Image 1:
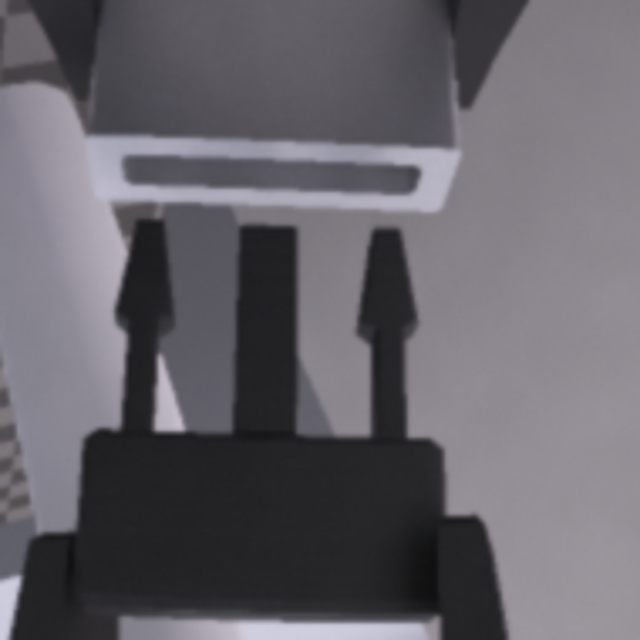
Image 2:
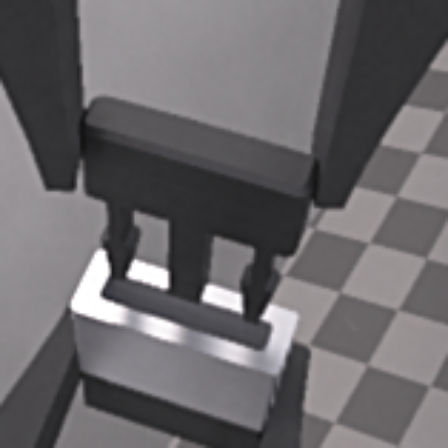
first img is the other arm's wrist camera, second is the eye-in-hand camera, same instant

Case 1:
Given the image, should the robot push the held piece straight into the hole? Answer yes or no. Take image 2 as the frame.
Yes. It's lined up and straight, so guide it straight in.
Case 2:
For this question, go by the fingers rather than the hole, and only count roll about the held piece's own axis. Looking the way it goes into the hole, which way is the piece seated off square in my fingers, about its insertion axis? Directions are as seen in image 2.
Clockwise
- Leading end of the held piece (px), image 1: (268, 234)
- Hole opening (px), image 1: (271, 174)
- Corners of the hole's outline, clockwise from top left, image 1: (119, 153), (424, 165), (414, 195), (124, 185)
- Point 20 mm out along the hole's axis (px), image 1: (267, 348)
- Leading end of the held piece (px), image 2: (187, 289)
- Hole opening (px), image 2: (185, 310)
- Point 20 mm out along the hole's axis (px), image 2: (189, 247)
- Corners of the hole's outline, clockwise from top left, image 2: (109, 269), (275, 323), (264, 353), (95, 298)
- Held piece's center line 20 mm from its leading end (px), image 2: (192, 221)
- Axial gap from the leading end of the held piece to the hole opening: 7.2 mm
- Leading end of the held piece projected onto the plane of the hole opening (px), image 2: (186, 311)
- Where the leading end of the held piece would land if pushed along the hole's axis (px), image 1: (269, 174)
